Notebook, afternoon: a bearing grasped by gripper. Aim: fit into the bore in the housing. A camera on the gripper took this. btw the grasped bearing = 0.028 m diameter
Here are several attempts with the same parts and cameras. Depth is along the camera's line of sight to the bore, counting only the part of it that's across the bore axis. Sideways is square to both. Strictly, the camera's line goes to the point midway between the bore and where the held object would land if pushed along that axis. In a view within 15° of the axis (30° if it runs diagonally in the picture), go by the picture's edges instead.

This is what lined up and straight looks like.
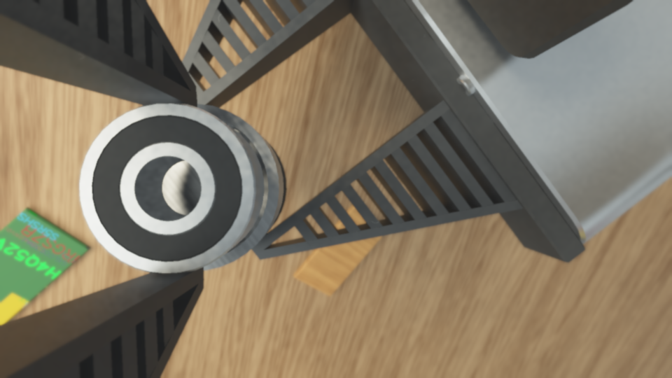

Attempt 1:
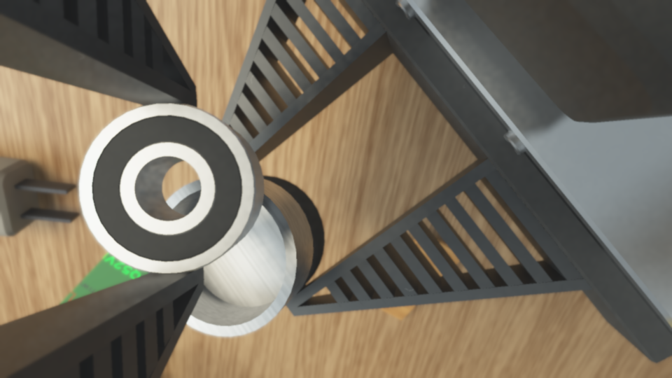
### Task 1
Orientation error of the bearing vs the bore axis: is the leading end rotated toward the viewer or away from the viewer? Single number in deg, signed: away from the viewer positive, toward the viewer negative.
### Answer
16
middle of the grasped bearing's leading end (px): [190, 187]
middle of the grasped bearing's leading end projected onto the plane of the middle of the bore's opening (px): [206, 186]
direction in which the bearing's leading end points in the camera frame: [-0.06, -0.01, 1.00]
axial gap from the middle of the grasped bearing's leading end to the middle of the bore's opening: 5.5 mm

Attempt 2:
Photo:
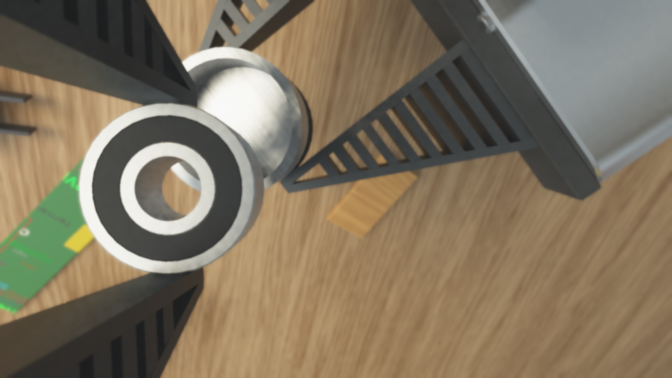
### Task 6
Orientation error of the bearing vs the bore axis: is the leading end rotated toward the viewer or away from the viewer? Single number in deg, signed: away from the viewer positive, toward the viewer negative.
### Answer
7
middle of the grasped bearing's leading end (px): [190, 187]
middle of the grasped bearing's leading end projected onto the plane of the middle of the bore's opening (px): [216, 179]
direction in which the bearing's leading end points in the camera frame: [-0.06, -0.01, 1.00]
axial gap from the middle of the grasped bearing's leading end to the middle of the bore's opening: 13.8 mm

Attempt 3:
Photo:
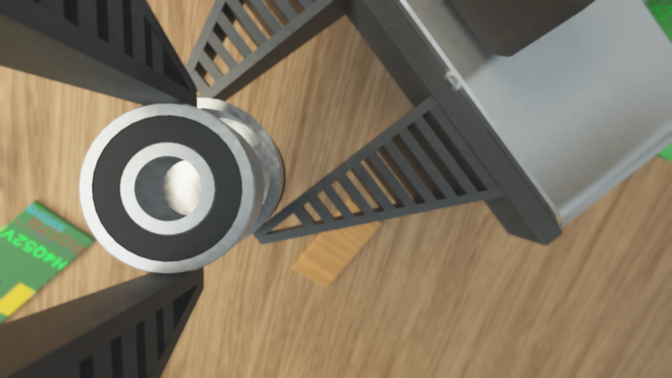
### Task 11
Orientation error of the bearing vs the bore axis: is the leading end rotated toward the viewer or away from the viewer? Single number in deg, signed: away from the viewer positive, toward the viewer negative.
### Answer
-1
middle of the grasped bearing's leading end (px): [190, 187]
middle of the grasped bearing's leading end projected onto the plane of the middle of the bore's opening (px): [203, 187]
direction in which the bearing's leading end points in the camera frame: [-0.06, -0.01, 1.00]
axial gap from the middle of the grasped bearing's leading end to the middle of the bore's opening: 9.1 mm

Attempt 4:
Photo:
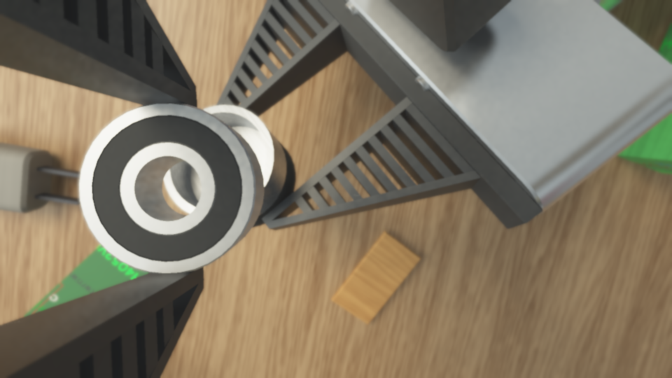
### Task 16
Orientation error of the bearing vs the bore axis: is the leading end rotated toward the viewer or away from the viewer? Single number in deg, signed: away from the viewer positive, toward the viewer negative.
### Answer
17
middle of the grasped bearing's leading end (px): [190, 187]
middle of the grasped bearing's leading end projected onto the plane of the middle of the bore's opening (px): [250, 212]
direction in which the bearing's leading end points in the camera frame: [-0.06, -0.01, 1.00]
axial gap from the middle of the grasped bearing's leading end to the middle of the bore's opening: 30.5 mm
